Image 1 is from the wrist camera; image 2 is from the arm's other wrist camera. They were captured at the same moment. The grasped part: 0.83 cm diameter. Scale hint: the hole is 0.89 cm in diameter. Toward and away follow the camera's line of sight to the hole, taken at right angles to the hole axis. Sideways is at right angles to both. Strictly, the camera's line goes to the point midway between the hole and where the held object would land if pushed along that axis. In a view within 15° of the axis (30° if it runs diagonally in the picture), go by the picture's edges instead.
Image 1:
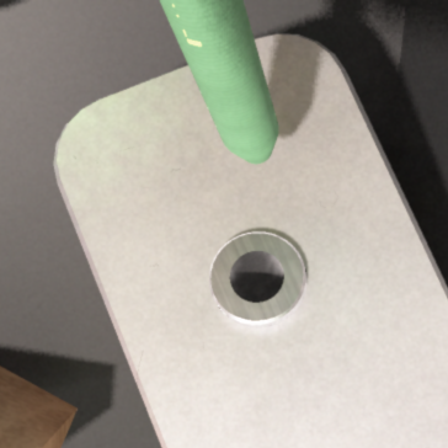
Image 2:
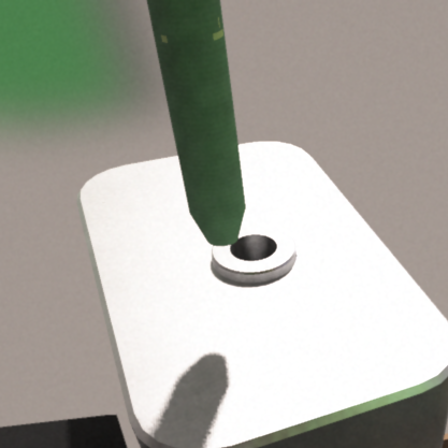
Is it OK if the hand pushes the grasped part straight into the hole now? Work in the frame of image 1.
Not yet. Shift the grasped part 7.3 mm to the left and 13.4 mm nearer to the camera. Then slide it straight in.
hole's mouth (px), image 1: (256,276)
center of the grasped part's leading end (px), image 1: (256,148)
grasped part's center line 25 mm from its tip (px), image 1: (213,29)
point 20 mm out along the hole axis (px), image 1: (228,219)
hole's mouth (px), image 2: (253,247)
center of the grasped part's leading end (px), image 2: (222,238)
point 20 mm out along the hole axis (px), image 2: (239,141)
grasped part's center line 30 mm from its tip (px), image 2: (186,13)
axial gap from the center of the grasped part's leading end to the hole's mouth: 11.9 mm
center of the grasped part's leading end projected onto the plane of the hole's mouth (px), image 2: (233,299)
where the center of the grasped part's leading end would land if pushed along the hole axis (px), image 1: (269,189)

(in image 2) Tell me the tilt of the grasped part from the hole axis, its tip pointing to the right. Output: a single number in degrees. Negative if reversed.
-1

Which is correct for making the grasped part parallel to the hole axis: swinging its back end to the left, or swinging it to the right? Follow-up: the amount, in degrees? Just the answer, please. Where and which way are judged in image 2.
left, 1 deg

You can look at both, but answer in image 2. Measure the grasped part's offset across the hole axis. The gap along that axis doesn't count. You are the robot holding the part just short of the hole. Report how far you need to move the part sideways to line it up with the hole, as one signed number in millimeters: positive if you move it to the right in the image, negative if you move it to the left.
+4.9 mm

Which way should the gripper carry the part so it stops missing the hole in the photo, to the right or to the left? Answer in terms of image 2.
It should carry it to the right.
